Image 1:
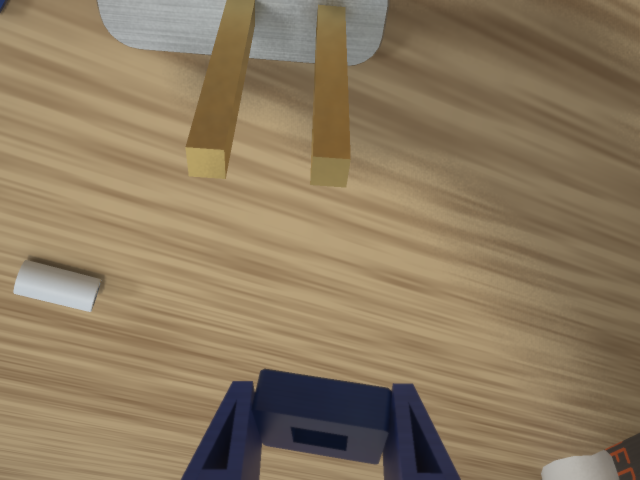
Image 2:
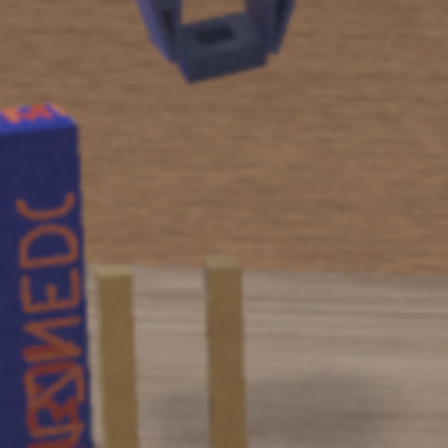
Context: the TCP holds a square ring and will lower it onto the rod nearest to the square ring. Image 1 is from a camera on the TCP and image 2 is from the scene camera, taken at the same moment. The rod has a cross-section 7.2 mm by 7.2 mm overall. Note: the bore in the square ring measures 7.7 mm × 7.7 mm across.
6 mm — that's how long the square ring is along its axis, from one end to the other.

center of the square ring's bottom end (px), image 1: (325,399)
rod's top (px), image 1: (329,172)
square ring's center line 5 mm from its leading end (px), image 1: (320,434)
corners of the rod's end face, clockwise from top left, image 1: (312,156), (350,159), (346,187), (310,185)
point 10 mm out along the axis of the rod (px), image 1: (329,208)
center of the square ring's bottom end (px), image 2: (218,59)
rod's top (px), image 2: (222,262)
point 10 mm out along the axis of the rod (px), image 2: (221,217)
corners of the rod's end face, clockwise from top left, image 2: (203,258), (236,255), (242,266), (209,268)
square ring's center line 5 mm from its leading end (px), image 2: (215,37)
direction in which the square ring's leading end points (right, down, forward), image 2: [0.11, 0.84, 0.53]
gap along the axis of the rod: 45.4 mm
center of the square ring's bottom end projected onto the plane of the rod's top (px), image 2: (224,267)
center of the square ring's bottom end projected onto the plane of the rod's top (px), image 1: (327,185)
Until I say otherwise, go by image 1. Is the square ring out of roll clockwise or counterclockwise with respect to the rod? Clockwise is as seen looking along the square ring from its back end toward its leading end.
counterclockwise
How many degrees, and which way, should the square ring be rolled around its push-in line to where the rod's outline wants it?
5° clockwise.
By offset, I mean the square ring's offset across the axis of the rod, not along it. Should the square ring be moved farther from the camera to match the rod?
No
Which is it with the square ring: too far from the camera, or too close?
Too far from the camera, 3.4 mm.
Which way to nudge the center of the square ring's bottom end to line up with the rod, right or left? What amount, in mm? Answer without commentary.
right, 0.5 mm
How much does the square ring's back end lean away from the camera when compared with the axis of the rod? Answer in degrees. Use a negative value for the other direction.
8
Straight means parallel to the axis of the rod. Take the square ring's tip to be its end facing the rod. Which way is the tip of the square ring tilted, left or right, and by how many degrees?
Right, 9 degrees
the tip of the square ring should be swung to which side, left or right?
left
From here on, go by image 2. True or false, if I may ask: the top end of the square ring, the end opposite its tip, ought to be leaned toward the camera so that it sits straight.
False
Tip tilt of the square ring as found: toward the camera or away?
As found, the tip is tilted 10° away from the camera.
